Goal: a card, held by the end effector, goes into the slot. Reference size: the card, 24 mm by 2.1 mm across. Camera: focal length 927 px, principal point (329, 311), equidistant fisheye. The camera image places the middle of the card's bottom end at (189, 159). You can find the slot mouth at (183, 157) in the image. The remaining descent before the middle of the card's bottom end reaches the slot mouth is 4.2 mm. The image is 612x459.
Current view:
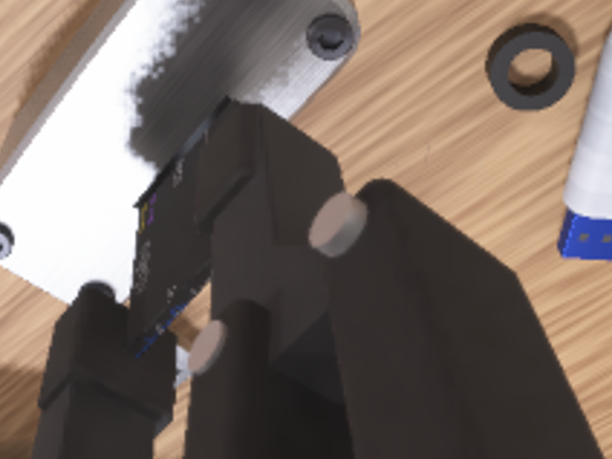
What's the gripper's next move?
Shift the card 0.9 mm to the left and 2.2 mm further from the camera. Then push it straight in.

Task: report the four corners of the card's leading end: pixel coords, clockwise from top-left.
(234, 97), (245, 105), (149, 217), (138, 210)

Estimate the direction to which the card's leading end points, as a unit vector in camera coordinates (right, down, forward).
[-0.11, -0.64, 0.76]

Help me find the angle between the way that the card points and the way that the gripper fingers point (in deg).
2 degrees

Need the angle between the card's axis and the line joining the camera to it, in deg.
31 degrees

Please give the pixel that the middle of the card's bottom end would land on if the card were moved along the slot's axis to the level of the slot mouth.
(191, 145)
